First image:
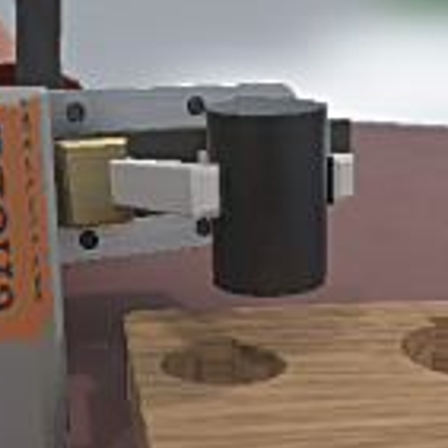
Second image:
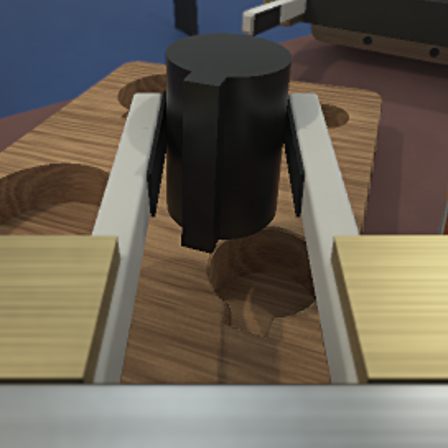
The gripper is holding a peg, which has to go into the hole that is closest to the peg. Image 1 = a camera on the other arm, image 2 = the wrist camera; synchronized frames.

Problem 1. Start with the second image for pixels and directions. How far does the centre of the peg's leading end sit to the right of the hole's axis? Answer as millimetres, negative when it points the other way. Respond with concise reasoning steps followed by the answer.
Bottom at (221, 201), hole at (266, 267)
Gap along the axis ≈ 18.0 mm
Pushed straight in, it lands at (223, 262)
Its miss has a component of 43.4 px left
Scale that way ≈ 4.15 px/mm
Offset = 43.4 / 4.15 = 10.5 mm
=> -10.5
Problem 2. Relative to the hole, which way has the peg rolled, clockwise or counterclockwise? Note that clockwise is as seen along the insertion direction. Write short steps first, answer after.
Across its bottom, its midline runs from (171, 190) to (275, 213)
Matched to the hole, that would run from (172, 189) to (274, 215)
So it's rolled about 2° counterclockwise
=> counterclockwise
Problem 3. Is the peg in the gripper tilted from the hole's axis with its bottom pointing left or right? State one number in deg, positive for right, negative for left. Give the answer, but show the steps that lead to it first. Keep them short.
Bottom at (221, 201)
30 mm back along its center line: (227, 80)
If it were straight, that would be at (218, 81)
The difference has a component of 8.9 px right
At about 4.92 px/mm, that's 8.9 / 4.92 = 1.8 mm
Its upper end leans asin(1.8 / 30) = 3° that way, so its bottom points left
=> -3
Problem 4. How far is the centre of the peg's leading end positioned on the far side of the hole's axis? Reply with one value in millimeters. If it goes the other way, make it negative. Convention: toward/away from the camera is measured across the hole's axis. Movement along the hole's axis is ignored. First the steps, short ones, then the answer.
The second image: bottom at (221, 201), hole at (266, 267)
The first image: bottom at (269, 279), hole at (223, 362)
Let g be the gap along the axis, d the offset away from the second image's camera, and s the offset to the right in the second image
s ≈ -10.5 mm
In the second image it looks 13.4 mm out along the axis: 0.71 g + 0.7 d + 0.04 s = 13.4
In the first image it looks 18.2 mm out along the axis: 0.95 g - 0.29 d - 0.15 s = 18.2
Solving: g = 18.0 mm, d = 1.5 mm
=> 1.5
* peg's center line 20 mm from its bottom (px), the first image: (268, 186)
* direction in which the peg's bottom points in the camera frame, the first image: [0.02, 0.89, 0.46]
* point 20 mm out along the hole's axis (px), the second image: (268, 199)
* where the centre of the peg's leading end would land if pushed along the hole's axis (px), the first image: (267, 358)
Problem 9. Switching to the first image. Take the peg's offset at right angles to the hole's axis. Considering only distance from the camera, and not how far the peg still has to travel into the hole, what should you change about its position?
Move it closer to the camera
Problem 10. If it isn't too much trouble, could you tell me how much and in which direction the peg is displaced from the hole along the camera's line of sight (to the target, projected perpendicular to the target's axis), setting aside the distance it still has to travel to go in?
3.7 mm away from the camera
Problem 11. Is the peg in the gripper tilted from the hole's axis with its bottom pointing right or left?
right
